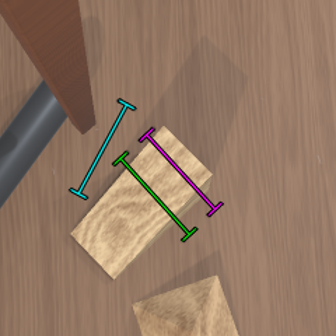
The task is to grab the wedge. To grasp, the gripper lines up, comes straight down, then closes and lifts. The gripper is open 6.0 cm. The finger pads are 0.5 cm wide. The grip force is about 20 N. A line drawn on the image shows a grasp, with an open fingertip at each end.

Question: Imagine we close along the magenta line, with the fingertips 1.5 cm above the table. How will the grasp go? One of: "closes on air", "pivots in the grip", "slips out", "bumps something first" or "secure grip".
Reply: secure grip
